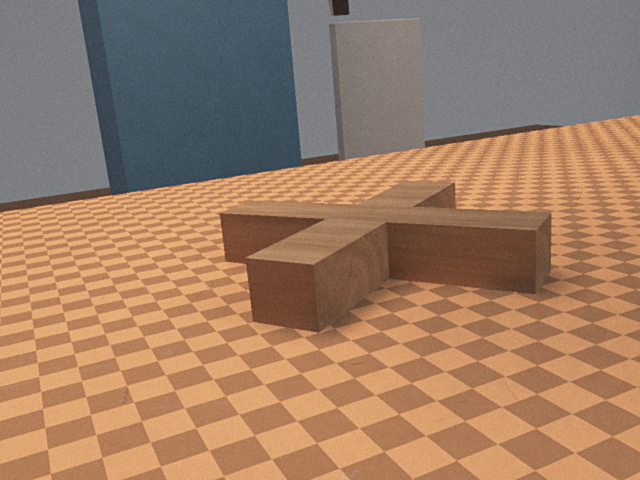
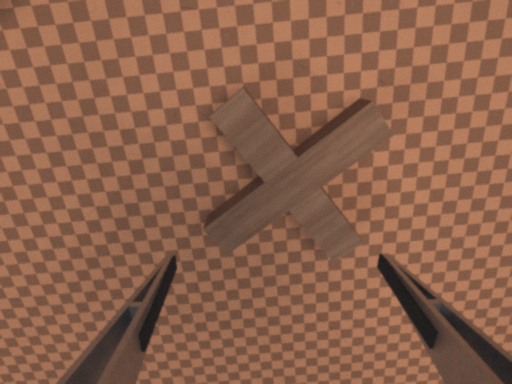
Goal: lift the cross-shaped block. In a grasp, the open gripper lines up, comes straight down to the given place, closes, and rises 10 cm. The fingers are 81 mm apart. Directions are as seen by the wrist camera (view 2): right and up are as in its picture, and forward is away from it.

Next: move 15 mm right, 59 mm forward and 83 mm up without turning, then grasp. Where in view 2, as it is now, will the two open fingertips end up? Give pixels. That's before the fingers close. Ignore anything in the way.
(227, 100) and (362, 99)

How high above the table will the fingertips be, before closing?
13 mm

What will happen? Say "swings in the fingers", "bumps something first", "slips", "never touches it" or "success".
bumps something first
